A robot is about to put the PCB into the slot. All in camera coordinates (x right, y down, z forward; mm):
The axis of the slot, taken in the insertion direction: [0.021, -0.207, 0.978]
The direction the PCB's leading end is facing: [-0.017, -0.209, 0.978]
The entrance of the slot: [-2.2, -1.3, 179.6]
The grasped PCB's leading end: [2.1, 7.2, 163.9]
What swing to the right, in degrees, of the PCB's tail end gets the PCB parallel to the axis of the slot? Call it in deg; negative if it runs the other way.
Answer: -2.2

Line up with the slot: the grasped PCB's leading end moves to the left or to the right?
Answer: left

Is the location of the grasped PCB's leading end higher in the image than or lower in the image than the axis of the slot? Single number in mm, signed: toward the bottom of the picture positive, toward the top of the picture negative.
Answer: +5.1
